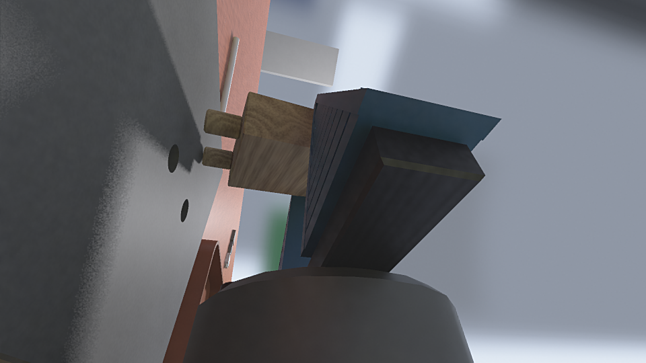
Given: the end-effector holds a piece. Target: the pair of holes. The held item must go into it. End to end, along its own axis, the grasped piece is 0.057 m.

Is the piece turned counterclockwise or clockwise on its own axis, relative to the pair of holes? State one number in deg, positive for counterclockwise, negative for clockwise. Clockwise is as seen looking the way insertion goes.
19.5
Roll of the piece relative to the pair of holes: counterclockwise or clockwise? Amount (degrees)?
counterclockwise, 19.5°
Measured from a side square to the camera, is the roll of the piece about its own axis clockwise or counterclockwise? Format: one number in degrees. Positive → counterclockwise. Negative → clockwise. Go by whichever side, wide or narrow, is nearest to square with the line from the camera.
-28.8
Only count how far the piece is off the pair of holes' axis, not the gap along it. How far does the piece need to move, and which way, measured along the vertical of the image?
16.0 mm toward the bottom
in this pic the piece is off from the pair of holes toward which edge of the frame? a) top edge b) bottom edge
a
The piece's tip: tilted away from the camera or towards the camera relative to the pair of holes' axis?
towards
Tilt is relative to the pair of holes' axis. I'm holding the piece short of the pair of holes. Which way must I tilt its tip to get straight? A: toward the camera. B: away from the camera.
B
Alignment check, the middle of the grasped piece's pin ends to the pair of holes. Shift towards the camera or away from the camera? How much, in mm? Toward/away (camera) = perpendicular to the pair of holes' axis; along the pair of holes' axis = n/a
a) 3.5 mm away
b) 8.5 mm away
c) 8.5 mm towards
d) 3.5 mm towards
c
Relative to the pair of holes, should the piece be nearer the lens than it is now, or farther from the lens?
Nearer
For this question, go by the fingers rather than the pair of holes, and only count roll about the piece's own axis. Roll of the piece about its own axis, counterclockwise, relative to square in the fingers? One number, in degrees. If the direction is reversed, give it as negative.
20.0
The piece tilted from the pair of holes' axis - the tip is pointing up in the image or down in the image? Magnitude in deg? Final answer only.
up, 0.8°
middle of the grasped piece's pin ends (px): [204, 140]
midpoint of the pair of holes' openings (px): [179, 187]
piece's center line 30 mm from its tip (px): [290, 156]
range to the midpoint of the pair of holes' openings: 9.1 cm
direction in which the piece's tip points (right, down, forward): [-0.91, -0.15, -0.38]
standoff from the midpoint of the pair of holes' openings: 2.8 mm
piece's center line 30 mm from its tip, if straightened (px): [293, 155]
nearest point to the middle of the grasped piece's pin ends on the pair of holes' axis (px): [189, 188]
